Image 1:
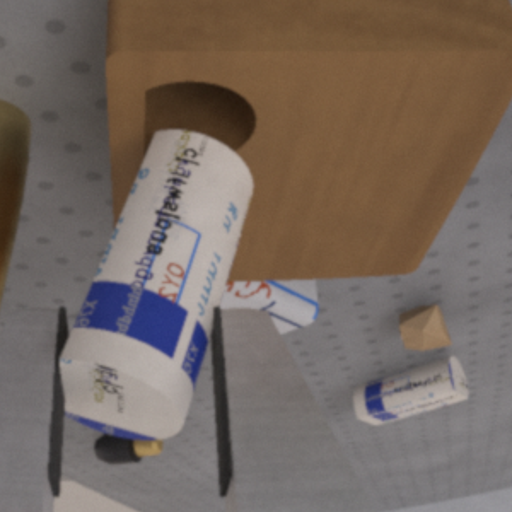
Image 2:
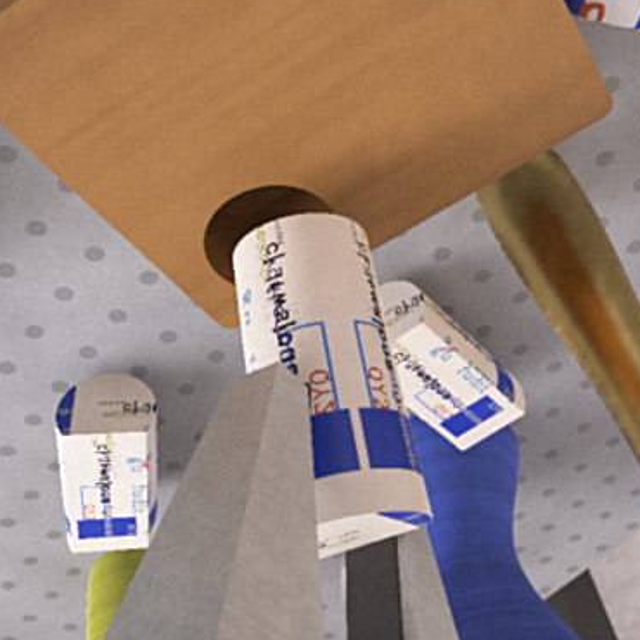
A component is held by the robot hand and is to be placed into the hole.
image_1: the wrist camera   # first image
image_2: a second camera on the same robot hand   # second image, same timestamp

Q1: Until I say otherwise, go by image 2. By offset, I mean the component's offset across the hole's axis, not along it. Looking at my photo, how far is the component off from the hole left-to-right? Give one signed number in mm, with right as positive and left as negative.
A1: +4.8 mm
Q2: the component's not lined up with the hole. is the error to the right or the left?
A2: to the right
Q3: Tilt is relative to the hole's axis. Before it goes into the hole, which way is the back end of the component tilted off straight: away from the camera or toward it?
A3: The back end is tilted 19° away from the camera.
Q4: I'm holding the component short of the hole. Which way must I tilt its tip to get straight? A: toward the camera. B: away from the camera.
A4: B
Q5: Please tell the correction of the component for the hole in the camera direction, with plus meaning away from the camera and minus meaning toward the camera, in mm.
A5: +3.1 mm
